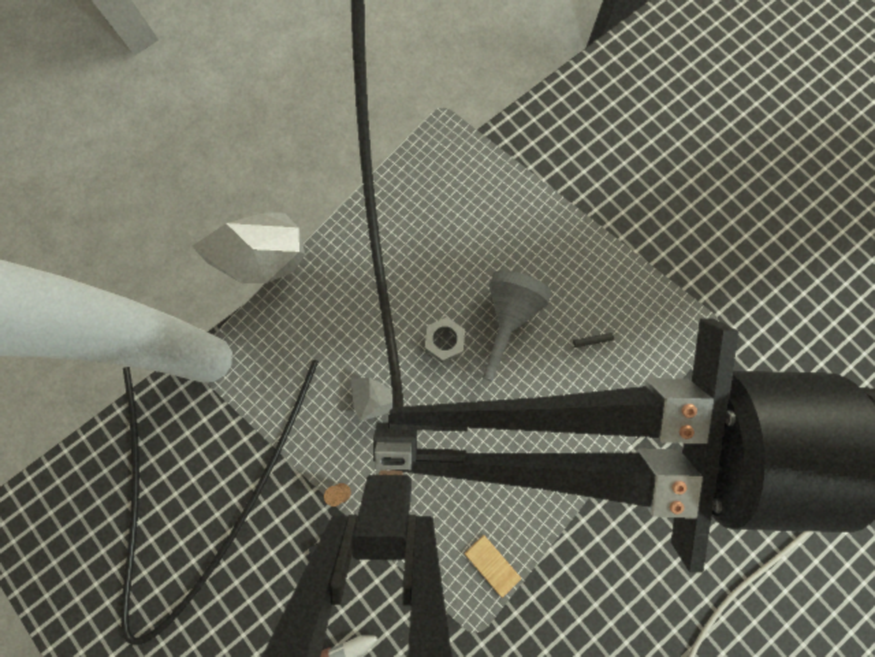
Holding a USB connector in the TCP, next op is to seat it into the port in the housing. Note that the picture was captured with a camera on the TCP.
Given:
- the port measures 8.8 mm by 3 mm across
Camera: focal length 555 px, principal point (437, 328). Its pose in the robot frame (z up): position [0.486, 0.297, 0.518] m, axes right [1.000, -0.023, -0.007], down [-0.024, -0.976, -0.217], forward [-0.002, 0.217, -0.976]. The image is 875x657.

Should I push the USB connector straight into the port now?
Yes. It's lined up and straight, so guide it straight in.

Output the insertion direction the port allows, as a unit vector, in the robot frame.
[0.00, 0.44, -0.90]

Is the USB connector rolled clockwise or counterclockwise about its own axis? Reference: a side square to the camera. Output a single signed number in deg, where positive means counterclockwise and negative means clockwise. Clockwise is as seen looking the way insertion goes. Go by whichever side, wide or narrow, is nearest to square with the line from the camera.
8.5

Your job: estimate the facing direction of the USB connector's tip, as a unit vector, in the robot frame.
[0.00, 0.44, -0.90]

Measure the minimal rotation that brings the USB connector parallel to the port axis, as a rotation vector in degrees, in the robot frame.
[0, 0, 0]

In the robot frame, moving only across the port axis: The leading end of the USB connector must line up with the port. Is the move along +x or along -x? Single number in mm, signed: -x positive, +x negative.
0

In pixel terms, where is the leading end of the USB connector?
(390, 473)

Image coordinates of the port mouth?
(392, 461)

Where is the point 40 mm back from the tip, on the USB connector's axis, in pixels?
(379, 547)

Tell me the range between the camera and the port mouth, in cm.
20.2 cm

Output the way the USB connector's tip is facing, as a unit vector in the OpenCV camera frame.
[0.00, -0.24, 0.97]

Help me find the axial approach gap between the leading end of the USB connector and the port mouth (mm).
9 mm

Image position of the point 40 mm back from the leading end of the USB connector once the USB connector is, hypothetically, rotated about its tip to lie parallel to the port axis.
(379, 546)

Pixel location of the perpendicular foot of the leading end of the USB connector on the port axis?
(390, 473)

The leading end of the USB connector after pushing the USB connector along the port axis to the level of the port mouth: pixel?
(392, 461)
